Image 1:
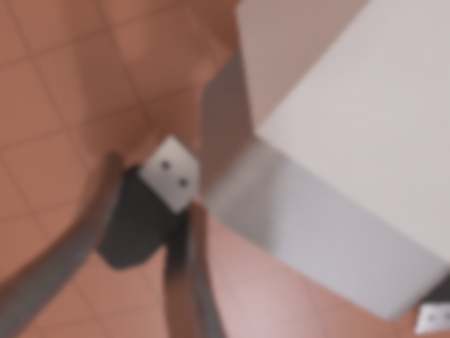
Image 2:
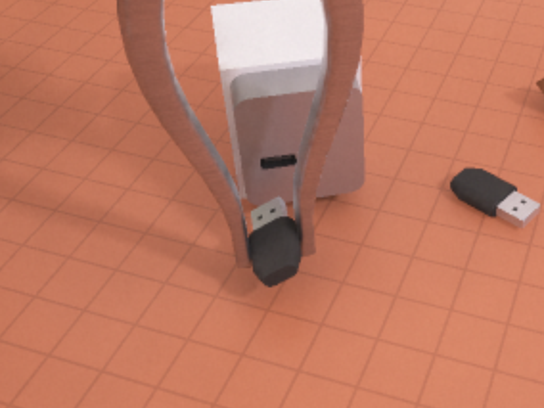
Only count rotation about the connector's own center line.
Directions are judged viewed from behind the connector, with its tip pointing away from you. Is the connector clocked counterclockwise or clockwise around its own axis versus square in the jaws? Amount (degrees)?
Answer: 26 deg counterclockwise

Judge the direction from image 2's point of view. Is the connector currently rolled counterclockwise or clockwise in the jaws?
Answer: counterclockwise

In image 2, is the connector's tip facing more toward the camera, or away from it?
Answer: away
